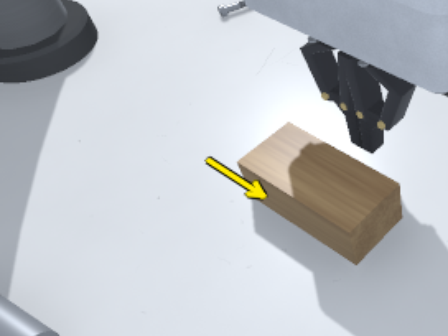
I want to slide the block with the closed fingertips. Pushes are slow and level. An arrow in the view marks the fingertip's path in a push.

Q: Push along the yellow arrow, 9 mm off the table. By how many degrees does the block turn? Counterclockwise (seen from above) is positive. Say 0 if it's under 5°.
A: 12
